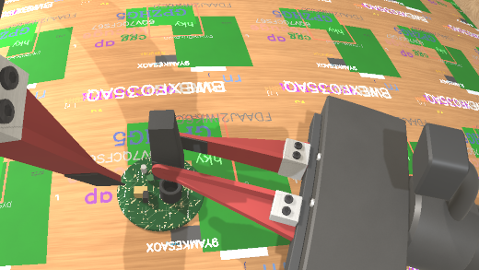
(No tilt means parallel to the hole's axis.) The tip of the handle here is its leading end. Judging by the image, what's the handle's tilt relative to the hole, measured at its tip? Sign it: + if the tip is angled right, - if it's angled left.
5°
